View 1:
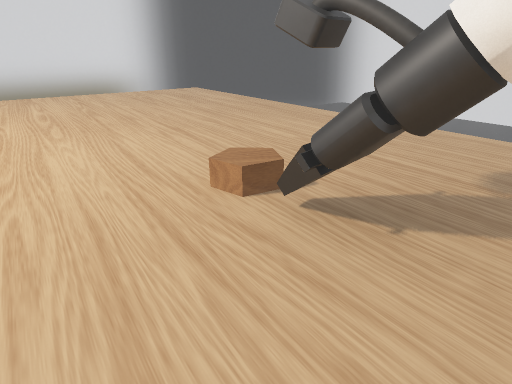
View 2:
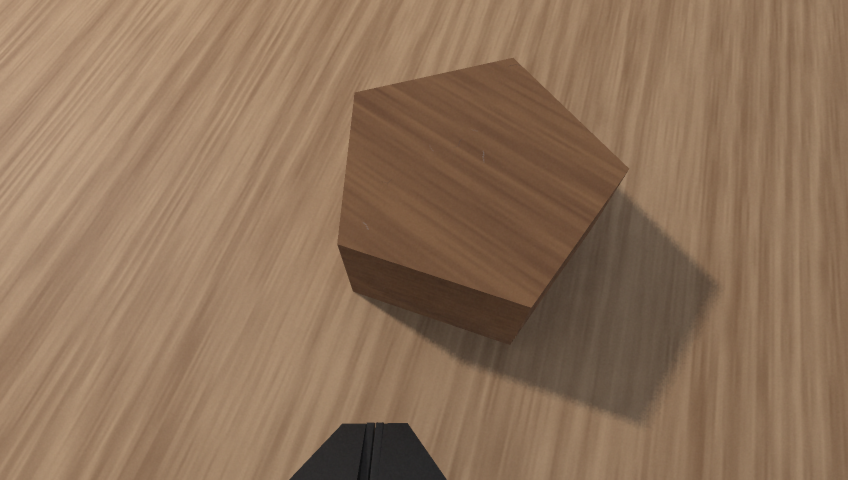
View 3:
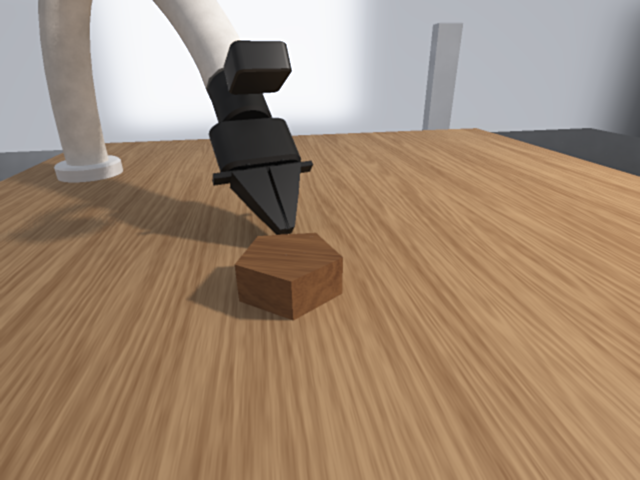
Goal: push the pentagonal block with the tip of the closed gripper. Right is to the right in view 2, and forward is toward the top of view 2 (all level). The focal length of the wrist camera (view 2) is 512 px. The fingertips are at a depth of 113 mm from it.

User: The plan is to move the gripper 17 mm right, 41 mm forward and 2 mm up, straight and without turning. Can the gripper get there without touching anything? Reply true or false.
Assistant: false
